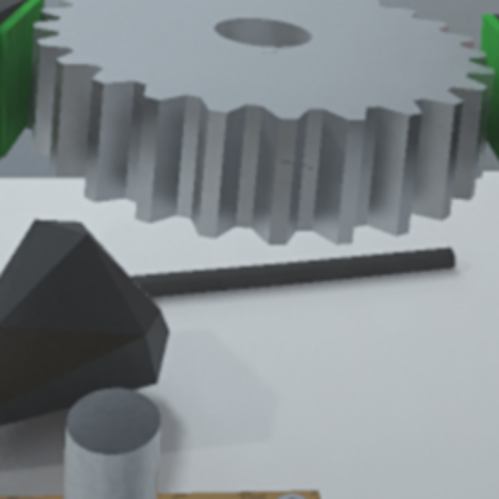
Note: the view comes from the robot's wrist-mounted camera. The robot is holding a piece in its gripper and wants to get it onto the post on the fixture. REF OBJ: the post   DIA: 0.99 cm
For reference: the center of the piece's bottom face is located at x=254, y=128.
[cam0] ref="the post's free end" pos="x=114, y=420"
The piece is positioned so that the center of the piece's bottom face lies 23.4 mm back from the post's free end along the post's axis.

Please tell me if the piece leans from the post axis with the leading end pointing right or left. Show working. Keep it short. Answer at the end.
Leading end at x=254, y=128
10 mm back along its center line: x=261, y=53
If it were straight, that would be at x=258, y=52
The difference has a component of 2.3 px right
At about 7.83 px/mm, that's 2.3 / 7.83 = 0.3 mm
Its rear end leans asin(0.3 / 10) = 2° that way, so its leading end points left
Final answer: left
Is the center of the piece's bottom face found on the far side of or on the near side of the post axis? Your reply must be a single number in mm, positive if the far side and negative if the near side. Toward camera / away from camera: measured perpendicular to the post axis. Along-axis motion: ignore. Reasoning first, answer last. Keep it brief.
Leading end at x=254, y=128, post at x=114, y=420
Gap along the axis ≈ 23.4 mm
Pushed straight on, it lands at x=244, y=302
Its miss has a component of 121.0 px to the far side
Scale that way ≈ 5.4 px/mm
Offset = 121.0 / 5.4 = 22.4 mm
Final answer: 22.4
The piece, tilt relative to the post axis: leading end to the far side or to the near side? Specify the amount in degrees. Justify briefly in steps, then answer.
Leading end at x=254, y=128
10 mm back along its center line: x=261, y=53
If it were straight, that would be at x=258, y=52
The difference has a component of 0.2 px to the near side
At about 2.41 px/mm, that's 0.2 / 2.41 = 0.1 mm
Its rear end leans asin(0.1 / 10) = 1° that way, so its leading end points to the far side
Final answer: far side, 1°
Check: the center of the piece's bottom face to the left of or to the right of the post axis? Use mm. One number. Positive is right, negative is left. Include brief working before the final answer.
Leading end at x=254, y=128, post at x=114, y=420
Gap along the axis ≈ 23.4 mm
Pushed straight on, it lands at x=244, y=302
Its miss has a component of 122.4 px right
Scale that way ≈ 8.48 px/mm
Offset = 122.4 / 8.48 = 14.4 mm
Final answer: 14.4
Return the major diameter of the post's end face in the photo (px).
95 px
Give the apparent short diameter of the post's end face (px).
66 px
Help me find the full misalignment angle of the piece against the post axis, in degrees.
2°
